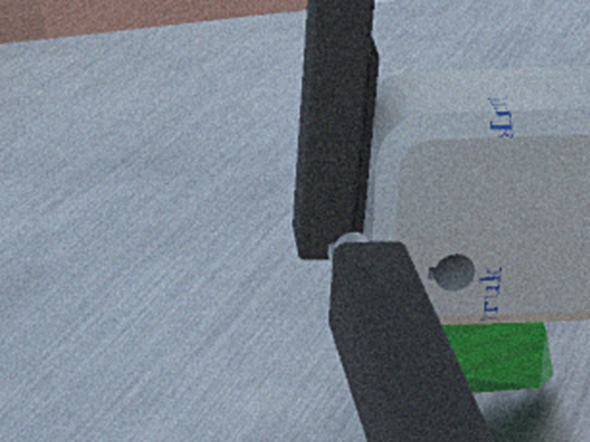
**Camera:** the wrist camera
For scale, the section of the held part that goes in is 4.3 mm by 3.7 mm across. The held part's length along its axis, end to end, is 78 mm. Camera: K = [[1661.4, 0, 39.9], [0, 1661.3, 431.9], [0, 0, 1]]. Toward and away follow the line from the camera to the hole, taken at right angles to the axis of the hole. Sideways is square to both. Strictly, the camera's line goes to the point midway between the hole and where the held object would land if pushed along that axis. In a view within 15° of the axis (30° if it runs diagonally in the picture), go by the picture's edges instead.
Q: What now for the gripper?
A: Tilt the held part's back end 3 degrees toward the camera, pivoting on its tip. Shift the held part 0.85 cm right and 0.77 cm away from the camera. Then guide it straight in.
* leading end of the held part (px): (351, 246)
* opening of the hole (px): (454, 272)
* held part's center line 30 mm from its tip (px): (408, 393)
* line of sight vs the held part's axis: 26 degrees
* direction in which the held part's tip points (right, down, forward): [0.00, -0.51, 0.86]
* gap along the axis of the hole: 0.17 cm
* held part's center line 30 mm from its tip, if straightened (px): (394, 382)
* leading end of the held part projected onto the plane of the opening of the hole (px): (349, 239)
